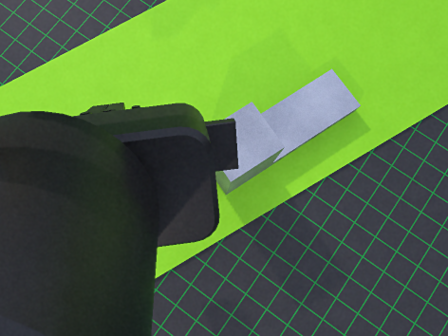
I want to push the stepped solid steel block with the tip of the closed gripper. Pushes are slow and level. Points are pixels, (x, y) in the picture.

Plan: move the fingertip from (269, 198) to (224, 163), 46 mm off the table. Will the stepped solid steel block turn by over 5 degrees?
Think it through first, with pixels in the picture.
In the picture, it goes mostly left.
The center of mass is at (257, 141). Projected to the push's height, it's at (263, 128).
The push's line passes below the center of mass.
Pushing left, below the center of mass, turns it clockwise.
Answer: Yes.
